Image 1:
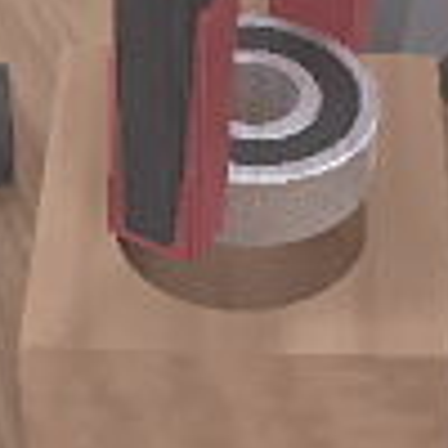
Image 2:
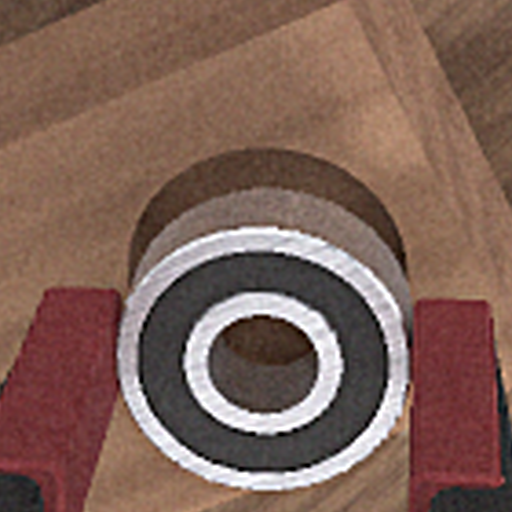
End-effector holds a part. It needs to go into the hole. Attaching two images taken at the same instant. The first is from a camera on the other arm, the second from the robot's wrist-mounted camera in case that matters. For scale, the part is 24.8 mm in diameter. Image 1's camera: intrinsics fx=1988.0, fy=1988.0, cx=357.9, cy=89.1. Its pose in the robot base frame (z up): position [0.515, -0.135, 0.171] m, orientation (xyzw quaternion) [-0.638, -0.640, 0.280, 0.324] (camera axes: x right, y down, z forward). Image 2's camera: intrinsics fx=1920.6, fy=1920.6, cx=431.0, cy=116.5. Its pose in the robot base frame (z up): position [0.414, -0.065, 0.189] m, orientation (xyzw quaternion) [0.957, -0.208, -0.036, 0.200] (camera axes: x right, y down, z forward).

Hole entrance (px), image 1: [241, 220]
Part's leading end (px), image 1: [246, 157]
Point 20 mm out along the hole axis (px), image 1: [246, 66]
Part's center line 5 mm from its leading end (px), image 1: [249, 118]
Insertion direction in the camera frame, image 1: [-0.06, 0.77, 0.63]
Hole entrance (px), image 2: [267, 275]
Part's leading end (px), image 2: [271, 318]
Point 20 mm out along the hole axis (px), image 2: [252, 390]
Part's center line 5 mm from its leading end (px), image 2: [266, 346]
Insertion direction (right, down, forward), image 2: [-0.02, -0.40, 0.92]
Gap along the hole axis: 9.4 mm
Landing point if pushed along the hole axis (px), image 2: [277, 268]
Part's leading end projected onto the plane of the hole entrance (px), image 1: [244, 227]
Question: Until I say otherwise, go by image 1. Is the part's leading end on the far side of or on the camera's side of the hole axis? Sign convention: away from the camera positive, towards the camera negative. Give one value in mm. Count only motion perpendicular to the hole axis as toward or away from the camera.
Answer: -1.1
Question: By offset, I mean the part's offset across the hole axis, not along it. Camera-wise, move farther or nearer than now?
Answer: Farther
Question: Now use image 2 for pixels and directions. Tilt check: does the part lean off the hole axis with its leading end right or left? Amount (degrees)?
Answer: 1° right
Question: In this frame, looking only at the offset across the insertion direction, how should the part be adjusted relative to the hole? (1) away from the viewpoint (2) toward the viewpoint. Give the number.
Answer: 1
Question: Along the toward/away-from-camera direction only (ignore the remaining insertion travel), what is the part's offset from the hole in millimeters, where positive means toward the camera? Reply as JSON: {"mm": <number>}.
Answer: {"mm": 0.9}
